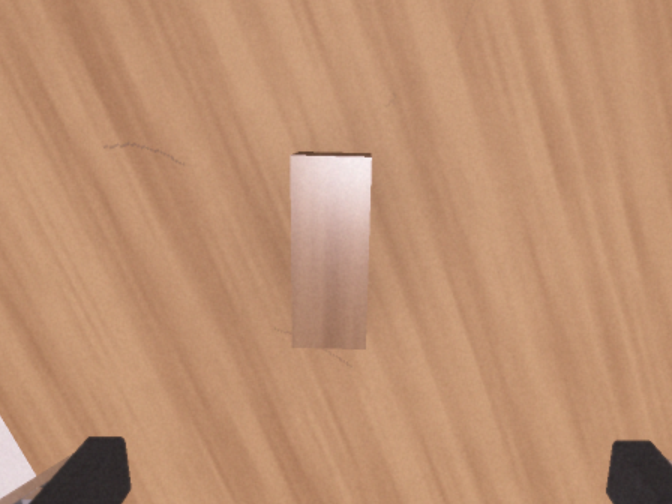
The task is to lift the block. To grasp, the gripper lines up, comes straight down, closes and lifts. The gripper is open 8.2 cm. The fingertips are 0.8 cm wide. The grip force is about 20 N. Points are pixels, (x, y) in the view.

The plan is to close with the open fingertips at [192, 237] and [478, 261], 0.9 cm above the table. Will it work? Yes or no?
Yes
